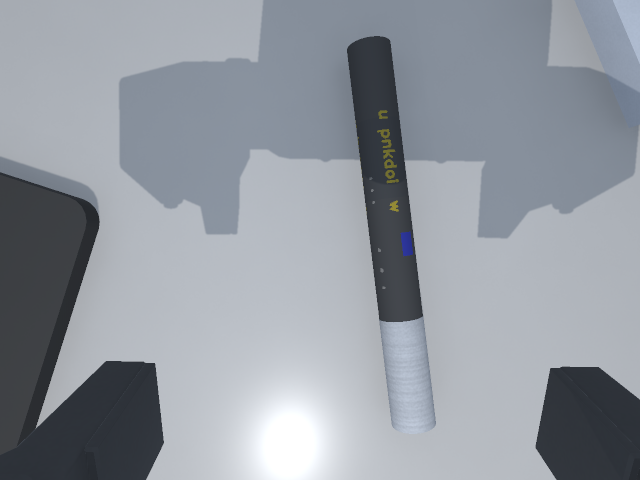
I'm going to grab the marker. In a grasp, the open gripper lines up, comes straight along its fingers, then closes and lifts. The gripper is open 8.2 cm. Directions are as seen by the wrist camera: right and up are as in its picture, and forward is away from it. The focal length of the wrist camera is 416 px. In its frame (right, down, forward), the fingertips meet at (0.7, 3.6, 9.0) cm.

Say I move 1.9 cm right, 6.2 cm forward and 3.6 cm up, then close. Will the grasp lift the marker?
Yes.

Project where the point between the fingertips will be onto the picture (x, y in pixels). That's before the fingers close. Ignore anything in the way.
(390, 239)

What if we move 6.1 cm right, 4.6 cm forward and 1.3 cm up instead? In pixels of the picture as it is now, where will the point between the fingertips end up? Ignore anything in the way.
(527, 310)

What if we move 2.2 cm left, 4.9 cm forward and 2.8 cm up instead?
(273, 261)

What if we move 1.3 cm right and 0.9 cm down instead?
(412, 448)

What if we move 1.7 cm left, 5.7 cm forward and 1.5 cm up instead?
(289, 299)

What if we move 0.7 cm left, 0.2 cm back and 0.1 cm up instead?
(318, 402)

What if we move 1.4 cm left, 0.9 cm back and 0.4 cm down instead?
(283, 445)

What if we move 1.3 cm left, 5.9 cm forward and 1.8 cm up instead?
(303, 290)
